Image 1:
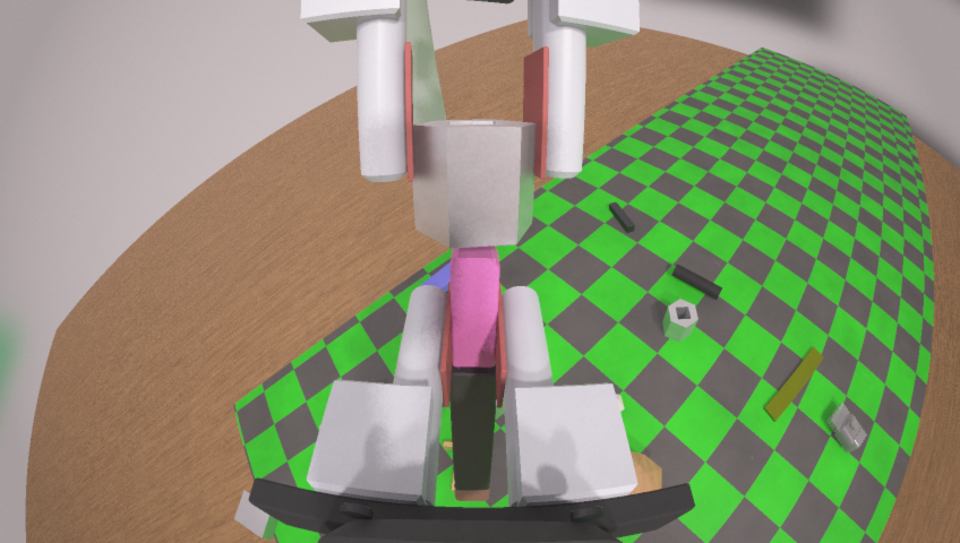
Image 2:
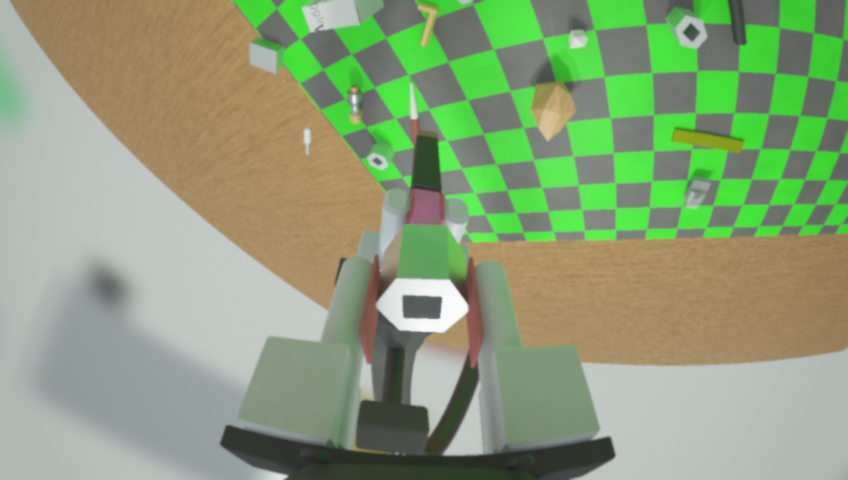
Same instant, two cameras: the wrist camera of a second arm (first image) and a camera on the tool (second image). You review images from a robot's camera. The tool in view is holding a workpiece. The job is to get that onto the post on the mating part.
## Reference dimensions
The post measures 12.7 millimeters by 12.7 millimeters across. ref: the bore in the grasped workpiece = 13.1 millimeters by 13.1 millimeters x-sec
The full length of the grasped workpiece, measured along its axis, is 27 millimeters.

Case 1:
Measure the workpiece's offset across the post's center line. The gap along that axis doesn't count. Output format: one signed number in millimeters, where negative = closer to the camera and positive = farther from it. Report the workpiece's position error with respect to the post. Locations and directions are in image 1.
2.2
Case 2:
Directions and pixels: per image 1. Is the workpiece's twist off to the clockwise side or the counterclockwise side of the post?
counterclockwise
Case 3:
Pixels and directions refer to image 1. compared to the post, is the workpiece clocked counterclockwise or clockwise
counterclockwise
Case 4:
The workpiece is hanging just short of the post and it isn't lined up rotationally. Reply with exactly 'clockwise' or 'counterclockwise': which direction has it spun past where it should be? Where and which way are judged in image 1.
counterclockwise
